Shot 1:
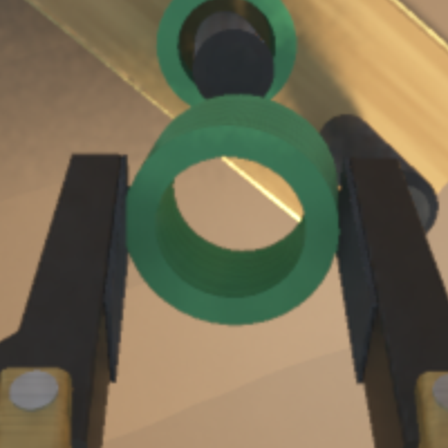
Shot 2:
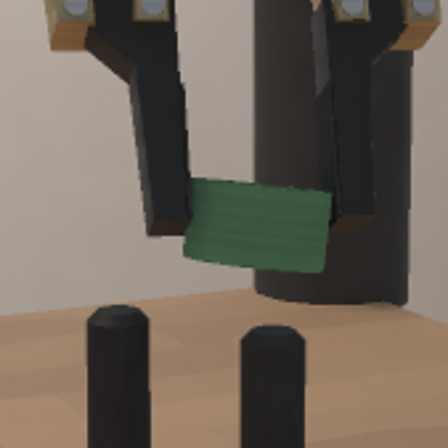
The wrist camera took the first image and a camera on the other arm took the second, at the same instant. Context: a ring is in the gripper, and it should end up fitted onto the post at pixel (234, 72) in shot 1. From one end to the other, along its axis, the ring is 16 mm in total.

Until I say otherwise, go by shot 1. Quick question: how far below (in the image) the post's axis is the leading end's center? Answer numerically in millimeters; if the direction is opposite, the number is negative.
16

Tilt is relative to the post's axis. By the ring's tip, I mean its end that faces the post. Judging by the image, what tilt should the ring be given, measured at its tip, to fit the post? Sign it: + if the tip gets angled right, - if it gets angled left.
-7°

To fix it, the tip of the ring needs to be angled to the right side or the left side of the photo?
It needs to be angled to the left side.

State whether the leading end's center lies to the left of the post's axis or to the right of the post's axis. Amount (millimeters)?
right, 1 mm

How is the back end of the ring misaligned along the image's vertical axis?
Tilted down
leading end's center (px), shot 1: (240, 188)
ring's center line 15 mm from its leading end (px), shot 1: (230, 227)
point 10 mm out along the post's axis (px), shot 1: (236, 79)
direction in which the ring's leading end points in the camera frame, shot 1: [0.10, -0.37, 0.92]
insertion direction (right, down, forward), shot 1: [-0.03, -0.26, 0.97]
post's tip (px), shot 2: (273, 330)
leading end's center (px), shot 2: (253, 263)
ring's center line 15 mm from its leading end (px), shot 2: (261, 189)
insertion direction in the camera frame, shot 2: [-0.01, 0.98, 0.19]
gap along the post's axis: 10 mm
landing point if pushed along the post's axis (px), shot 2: (252, 311)
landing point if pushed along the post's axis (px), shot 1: (238, 173)

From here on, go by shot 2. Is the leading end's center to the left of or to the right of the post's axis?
left

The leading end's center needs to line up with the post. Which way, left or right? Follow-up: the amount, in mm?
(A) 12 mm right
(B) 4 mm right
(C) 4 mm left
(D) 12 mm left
B
